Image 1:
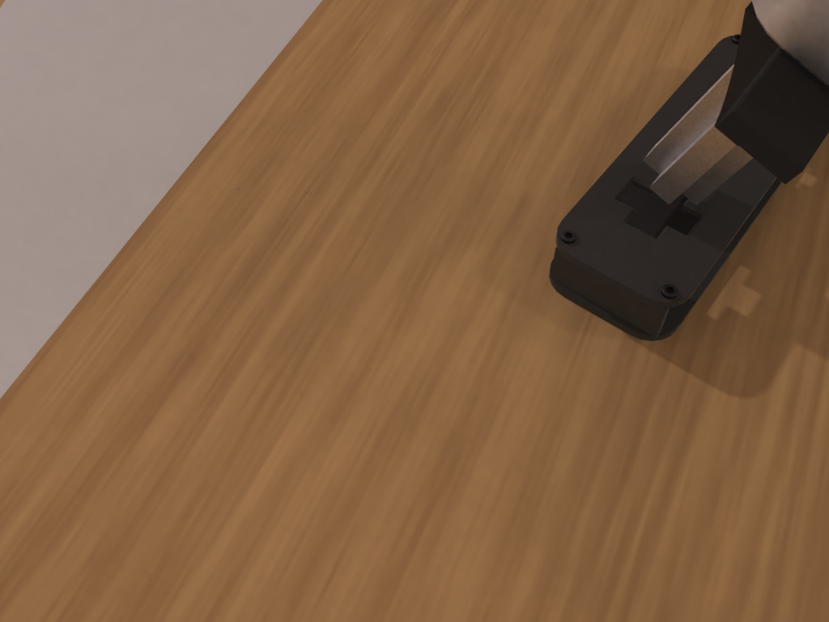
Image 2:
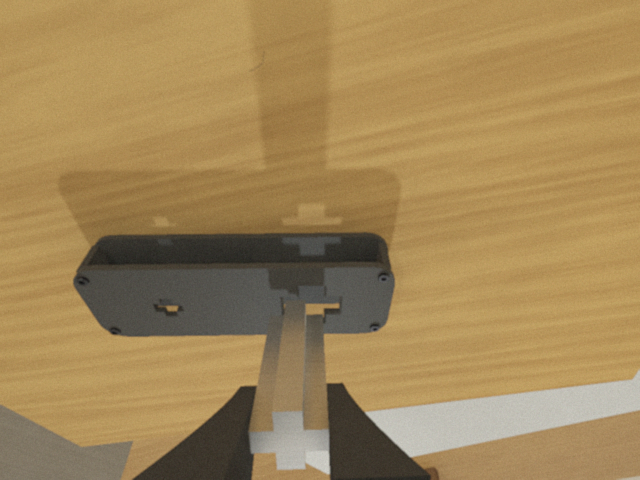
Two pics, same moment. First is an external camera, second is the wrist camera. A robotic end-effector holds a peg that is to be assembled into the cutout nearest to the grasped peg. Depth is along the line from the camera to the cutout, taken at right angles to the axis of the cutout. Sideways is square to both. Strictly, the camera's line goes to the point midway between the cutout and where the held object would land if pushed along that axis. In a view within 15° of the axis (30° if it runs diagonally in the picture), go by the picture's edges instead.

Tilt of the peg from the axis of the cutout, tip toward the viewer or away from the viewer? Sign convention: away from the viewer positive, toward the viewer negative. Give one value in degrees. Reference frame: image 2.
21

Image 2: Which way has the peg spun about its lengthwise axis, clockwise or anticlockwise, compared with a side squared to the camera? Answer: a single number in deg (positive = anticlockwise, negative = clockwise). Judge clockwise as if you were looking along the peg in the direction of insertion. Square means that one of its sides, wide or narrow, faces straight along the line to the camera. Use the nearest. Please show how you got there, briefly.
Across its tip, its midline runs from (270, 323) to (322, 322)
Square to the camera, that would run from (270, 321) to (322, 324)
So it's rolled about 6° anticlockwise
=> 6

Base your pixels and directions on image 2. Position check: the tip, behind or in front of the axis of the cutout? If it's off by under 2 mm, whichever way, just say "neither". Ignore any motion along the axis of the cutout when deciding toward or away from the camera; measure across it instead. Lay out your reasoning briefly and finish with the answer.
Image 2: tip at (296, 322), cutout at (311, 306)
Image 1: tip at (675, 175), cutout at (660, 205)
Let g be the gap along the axis, d the offset away from image 2's camera, and s the offset to the right in image 2
s ≈ -6.1 mm
In image 2 it looks 6.9 mm out along the axis: 0.79 g + 0.61 d + 0.01 s = 6.9
In image 1 it looks 1.5 mm across the axis (right is positive): -0.96 d - 0.3 s = 1.5
Solving: g = 8.5 mm, d = 0.3 mm
=> neither

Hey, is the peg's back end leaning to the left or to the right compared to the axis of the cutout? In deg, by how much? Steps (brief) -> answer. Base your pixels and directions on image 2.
Tip at (296, 322)
50 mm back along its center line: (290, 421)
If it were straight, that would be at (292, 454)
The difference has a component of 1.5 px to the left
At about 3.28 px/mm, that's 1.5 / 3.28 = 0.5 mm
Its back end leans asin(0.5 / 50) = 1° that way, so its tip points to the right
=> 1° left

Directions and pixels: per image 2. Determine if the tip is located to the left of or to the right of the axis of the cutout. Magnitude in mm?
6.1 mm left

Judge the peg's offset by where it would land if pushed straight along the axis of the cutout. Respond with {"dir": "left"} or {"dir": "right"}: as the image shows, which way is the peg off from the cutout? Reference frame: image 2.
{"dir": "left"}

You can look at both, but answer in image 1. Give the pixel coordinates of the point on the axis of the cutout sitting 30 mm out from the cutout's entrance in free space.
(683, 135)

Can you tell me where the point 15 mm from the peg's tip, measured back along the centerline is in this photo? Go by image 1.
(702, 149)

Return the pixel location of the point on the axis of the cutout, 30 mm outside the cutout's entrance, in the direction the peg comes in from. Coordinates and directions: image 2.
(311, 370)

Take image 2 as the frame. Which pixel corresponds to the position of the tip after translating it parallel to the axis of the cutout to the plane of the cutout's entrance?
(297, 306)

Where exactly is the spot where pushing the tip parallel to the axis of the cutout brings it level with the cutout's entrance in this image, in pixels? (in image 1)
(669, 193)

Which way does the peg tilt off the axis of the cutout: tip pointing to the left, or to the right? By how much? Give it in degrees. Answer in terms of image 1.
20° left

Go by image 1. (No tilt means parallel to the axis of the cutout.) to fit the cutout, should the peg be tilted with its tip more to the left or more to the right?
right
